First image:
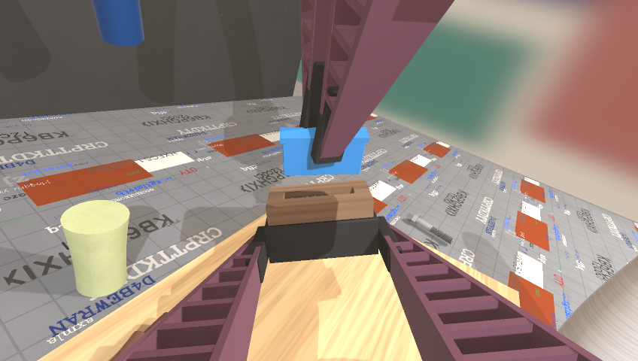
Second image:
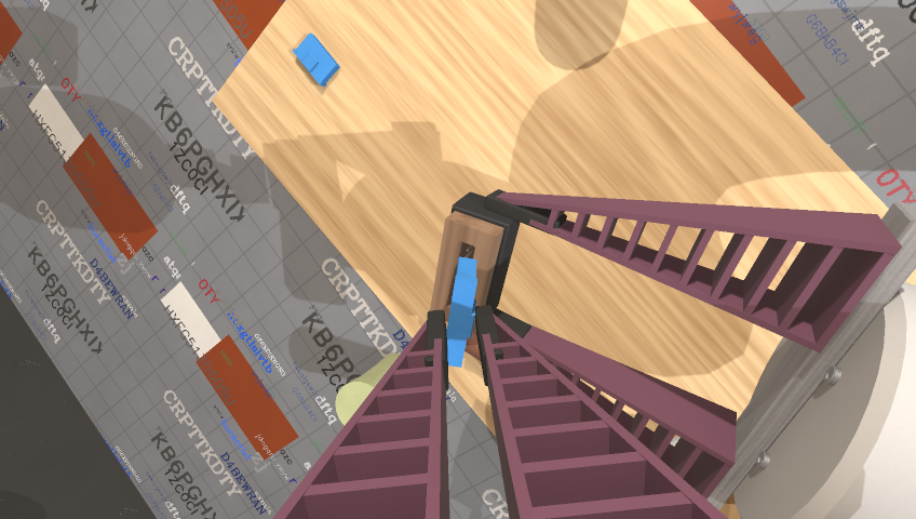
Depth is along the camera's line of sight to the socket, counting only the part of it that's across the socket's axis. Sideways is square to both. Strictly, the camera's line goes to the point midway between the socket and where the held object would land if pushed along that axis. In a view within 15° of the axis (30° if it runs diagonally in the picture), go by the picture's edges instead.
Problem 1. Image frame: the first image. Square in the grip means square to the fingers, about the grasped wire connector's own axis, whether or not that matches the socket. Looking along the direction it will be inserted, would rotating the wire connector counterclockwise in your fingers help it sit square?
Yes
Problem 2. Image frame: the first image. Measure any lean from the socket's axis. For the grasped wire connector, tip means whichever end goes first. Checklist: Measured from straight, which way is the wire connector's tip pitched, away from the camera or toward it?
The tip is pitched 20° away from the camera.
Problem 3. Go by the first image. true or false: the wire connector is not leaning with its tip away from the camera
false
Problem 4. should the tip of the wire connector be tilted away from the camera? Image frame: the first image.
no
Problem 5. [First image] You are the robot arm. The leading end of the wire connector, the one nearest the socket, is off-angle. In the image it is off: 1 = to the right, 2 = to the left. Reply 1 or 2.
2
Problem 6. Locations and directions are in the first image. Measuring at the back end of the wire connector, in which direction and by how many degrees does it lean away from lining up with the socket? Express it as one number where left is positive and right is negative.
-7°
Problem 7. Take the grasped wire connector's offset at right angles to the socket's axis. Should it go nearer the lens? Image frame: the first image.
No
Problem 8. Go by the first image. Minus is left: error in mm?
2 mm
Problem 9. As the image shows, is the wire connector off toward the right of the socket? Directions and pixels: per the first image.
Yes
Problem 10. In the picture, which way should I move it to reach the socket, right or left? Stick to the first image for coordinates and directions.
left
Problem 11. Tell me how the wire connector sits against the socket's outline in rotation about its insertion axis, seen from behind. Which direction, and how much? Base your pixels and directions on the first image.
Counterclockwise, 3 degrees
